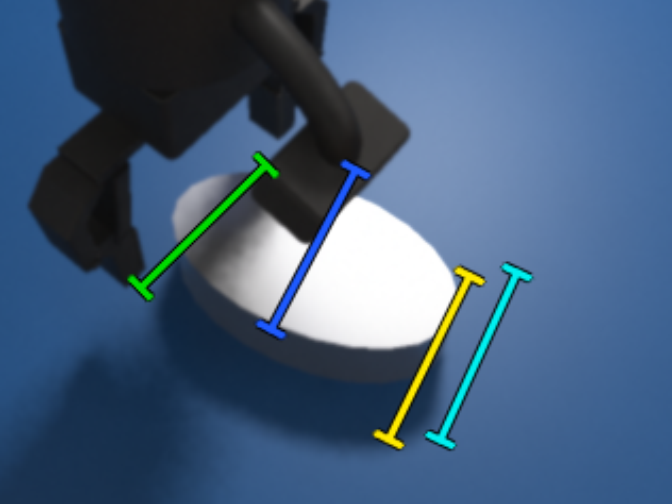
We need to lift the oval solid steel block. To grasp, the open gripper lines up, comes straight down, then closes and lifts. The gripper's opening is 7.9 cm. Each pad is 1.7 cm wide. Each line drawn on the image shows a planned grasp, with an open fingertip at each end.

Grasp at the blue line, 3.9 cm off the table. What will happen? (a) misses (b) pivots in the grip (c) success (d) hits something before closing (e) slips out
a
